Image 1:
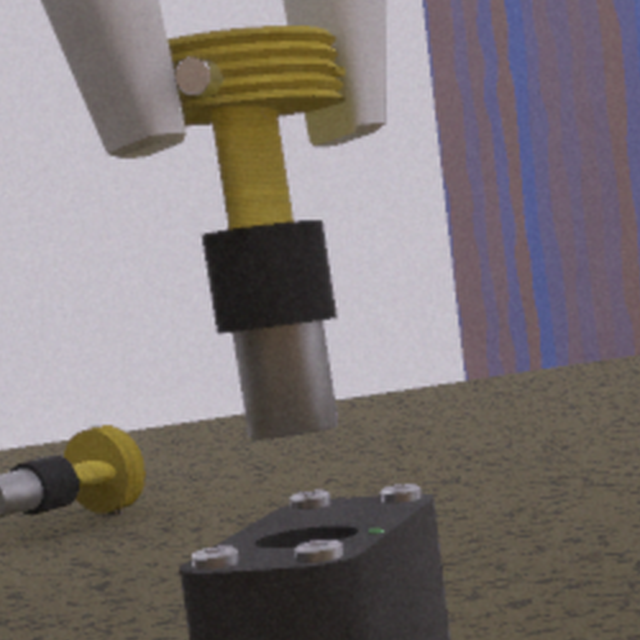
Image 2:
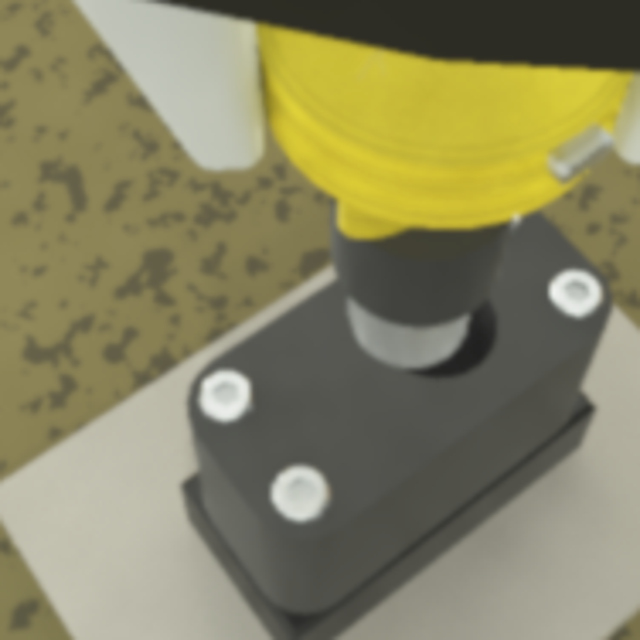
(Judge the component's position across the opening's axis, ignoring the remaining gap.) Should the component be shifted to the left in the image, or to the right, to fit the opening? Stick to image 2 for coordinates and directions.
It should be shifted to the right.
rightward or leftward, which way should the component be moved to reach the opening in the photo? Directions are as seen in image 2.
rightward
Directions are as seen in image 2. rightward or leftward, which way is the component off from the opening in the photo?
leftward
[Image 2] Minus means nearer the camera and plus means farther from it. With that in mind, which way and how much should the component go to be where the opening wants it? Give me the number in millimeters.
+7.3 mm
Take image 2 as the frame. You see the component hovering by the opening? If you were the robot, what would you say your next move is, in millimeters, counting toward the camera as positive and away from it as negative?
-7.3 mm
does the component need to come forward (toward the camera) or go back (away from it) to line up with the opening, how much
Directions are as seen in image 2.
back, 7.3 mm
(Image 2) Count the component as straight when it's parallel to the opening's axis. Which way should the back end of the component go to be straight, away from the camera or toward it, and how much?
Away from the camera, 4 degrees.
